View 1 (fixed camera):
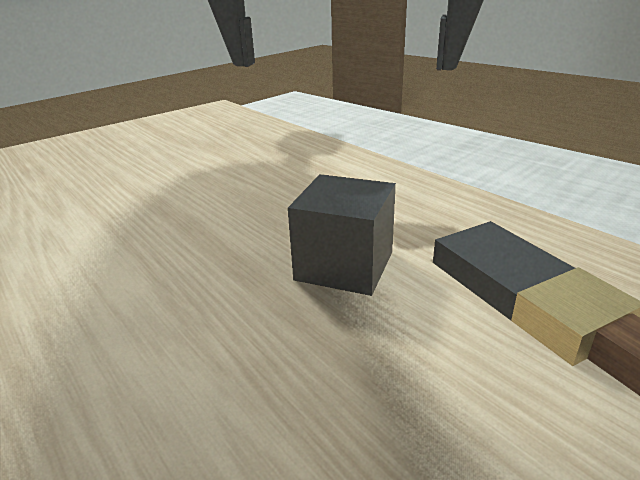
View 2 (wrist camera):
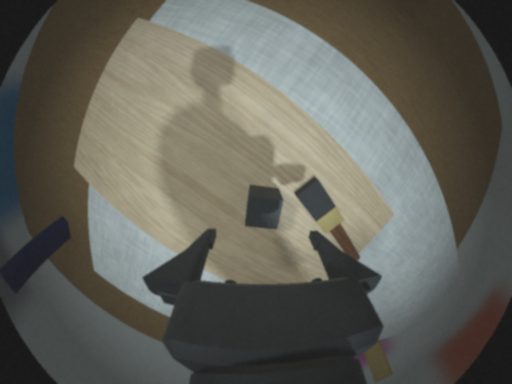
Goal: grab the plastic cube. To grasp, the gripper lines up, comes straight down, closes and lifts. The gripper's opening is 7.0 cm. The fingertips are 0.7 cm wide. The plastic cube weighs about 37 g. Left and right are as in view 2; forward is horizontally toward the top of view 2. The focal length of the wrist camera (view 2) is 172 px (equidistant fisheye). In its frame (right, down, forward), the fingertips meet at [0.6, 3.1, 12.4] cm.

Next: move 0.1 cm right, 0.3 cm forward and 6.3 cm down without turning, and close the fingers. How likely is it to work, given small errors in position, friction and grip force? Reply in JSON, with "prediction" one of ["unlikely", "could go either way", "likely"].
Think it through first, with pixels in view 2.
Open fingertips: [228, 196] and [294, 198]
Their height above the table: 2.0 cm
Way in: clear.
The fingers overlap it by 1.5 cm from their tips.
Width at the pads: 3.4 cm
Once gripped, the pads press on it head-on.
Weight: about 37 g
Center of mass: [262, 206], 1.2 cm horizontally from the middle of where it's gripped
The pads can hold that.
Answer: {"prediction": "likely"}
